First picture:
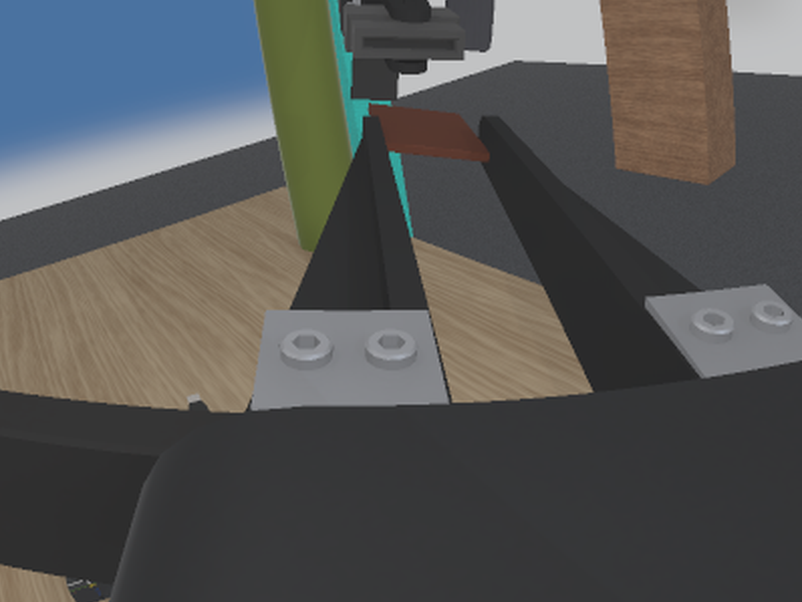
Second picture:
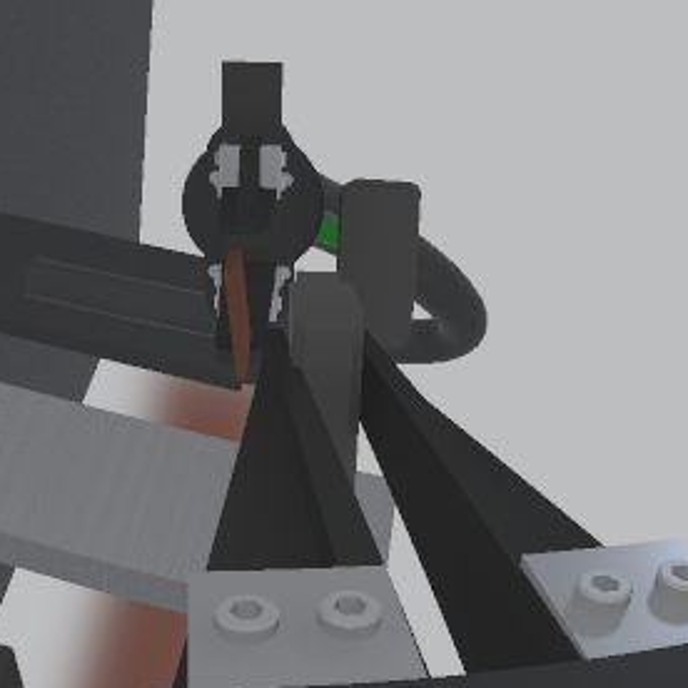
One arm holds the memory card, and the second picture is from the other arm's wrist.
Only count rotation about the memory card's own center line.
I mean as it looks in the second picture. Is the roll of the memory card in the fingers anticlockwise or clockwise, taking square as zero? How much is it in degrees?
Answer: 8° anticlockwise

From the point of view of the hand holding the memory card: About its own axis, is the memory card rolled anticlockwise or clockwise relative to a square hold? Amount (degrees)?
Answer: 8° clockwise

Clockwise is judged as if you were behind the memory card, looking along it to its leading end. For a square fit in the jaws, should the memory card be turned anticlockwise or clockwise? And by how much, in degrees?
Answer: 8° anticlockwise

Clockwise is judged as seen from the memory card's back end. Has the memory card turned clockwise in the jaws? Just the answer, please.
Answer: yes
